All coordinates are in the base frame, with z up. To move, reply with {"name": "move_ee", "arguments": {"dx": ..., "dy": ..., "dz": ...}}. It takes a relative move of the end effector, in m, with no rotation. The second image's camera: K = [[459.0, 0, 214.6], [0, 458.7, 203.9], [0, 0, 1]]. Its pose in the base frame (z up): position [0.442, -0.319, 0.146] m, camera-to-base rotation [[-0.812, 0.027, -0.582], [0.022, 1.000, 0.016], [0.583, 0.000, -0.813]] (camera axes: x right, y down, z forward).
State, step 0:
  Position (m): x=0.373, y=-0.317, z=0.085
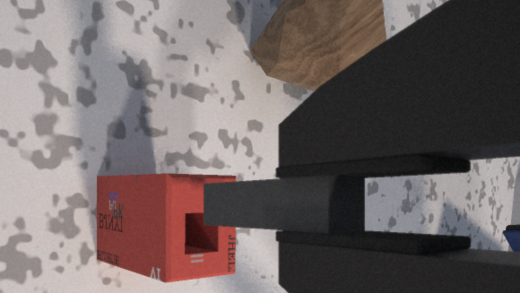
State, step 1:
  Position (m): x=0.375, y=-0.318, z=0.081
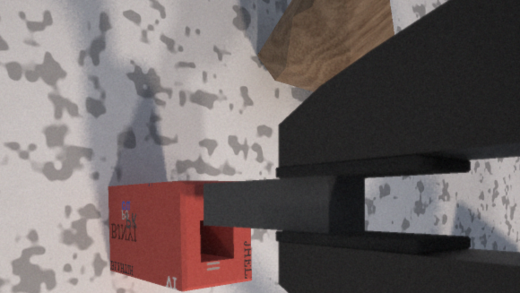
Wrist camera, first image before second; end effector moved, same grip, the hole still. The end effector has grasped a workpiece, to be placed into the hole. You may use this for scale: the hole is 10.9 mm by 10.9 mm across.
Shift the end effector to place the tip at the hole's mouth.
{"name": "move_ee", "arguments": {"dx": -0.004, "dy": 0.010, "dz": -0.008}}
